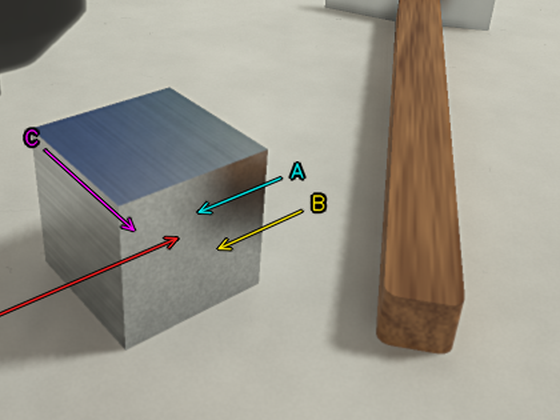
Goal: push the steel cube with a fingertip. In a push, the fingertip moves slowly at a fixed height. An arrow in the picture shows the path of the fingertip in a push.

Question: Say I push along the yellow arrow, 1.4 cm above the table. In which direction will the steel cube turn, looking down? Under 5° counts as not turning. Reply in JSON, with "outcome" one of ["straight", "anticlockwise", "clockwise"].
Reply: {"outcome": "clockwise"}
